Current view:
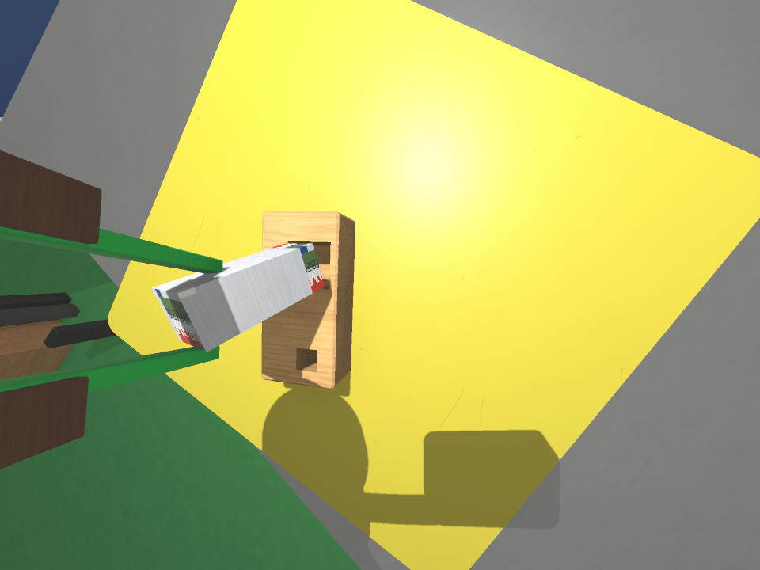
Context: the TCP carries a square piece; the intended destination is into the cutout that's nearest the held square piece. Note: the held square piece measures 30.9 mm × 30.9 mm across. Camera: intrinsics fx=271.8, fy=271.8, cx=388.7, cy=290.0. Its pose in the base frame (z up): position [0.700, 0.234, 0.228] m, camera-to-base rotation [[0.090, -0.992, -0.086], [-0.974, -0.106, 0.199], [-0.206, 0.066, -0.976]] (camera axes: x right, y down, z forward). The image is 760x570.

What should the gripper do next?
Tilt the square piece's back end 21.7° toward the top of the picture and 21.3° nearer to the camera, pivoting on its tip. Roll it 3.6° clockwise, as seen from its back end. Shift the square piece 3.9 mm further from the camera. Then guide it straight in.
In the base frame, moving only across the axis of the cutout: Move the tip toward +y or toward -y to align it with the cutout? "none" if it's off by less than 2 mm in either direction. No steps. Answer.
+y
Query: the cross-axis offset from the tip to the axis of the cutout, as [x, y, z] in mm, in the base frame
[-0.1, 3.9, 0.0]
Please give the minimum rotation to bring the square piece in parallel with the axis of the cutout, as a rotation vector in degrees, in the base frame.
[19, 23, 0]
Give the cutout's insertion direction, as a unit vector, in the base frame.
[0.00, 0.00, -1.00]
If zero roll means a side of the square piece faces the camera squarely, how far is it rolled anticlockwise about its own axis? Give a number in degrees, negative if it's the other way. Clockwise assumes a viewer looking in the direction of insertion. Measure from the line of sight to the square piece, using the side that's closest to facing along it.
-16.9
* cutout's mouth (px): (308,265)
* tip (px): (303,264)
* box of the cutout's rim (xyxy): [287, 241, 330, 289]
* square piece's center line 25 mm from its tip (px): (273,277)
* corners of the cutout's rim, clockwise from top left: (287,241), (330,242), (329,289), (287,286)
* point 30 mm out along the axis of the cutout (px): (285,263)
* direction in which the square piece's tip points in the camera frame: [0.53, -0.40, 0.75]
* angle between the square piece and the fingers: 41.0°
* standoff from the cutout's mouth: 14.0 mm
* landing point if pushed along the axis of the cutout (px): (313,265)
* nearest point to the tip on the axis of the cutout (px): (298,264)
